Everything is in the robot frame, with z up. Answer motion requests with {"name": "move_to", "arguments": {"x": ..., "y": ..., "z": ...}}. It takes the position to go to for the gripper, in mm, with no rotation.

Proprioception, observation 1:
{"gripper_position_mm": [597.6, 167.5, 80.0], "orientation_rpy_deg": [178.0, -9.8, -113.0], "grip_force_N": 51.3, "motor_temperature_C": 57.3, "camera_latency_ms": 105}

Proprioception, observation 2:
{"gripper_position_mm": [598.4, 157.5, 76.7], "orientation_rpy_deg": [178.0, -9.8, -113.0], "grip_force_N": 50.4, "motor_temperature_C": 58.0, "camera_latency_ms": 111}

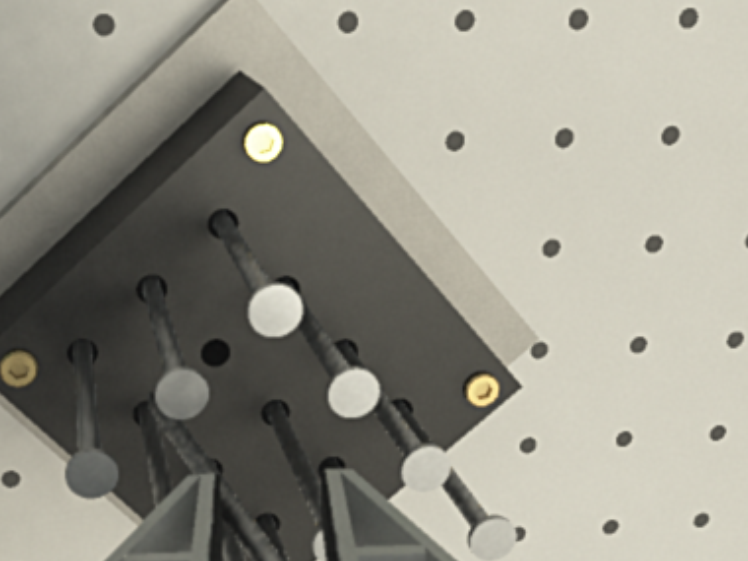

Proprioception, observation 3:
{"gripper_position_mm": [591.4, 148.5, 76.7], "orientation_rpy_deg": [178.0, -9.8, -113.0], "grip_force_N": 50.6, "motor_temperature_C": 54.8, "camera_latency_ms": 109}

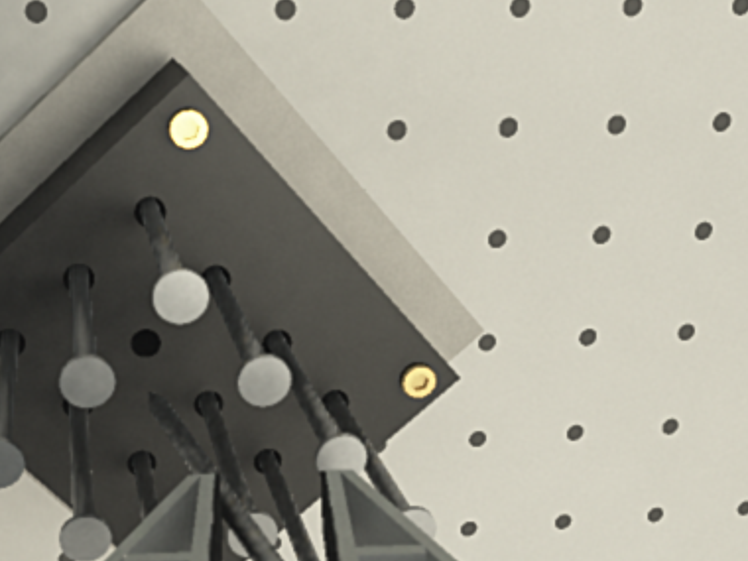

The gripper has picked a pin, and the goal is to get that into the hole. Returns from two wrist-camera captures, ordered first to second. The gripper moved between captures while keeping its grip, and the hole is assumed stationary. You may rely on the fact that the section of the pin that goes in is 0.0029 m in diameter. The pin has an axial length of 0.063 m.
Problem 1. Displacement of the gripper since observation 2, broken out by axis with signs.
[-7.0, -9.0, 0.0]
